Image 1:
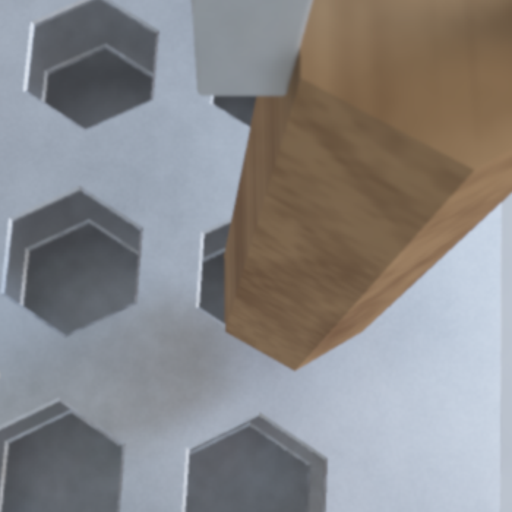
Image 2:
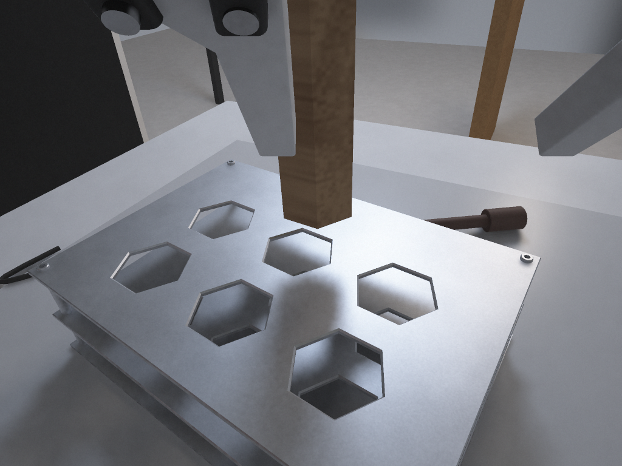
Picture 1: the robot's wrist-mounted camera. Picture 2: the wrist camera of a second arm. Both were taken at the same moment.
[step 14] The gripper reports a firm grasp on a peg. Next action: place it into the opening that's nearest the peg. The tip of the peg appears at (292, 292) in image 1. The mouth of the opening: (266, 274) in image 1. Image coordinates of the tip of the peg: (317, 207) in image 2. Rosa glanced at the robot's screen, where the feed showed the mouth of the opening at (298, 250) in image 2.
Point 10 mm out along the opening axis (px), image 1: (270, 264)
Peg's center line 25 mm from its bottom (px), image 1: (307, 266)
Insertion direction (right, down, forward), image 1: [0.00, 0.22, 0.98]
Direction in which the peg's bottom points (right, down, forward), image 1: [0.00, 0.22, 0.98]
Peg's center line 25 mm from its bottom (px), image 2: (315, 157)
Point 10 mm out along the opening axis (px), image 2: (297, 234)
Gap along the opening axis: 0.0271 m
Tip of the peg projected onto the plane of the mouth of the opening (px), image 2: (319, 253)
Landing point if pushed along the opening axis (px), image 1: (280, 315)
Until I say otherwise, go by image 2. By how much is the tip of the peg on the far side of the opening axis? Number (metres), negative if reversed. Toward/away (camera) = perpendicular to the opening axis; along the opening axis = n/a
-0.0031
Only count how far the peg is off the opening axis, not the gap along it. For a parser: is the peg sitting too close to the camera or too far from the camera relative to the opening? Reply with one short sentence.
It is too close to the camera.
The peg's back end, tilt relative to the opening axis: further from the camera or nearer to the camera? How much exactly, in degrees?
0 deg
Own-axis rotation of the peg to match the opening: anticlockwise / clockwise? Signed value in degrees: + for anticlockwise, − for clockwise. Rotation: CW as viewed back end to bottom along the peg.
-4
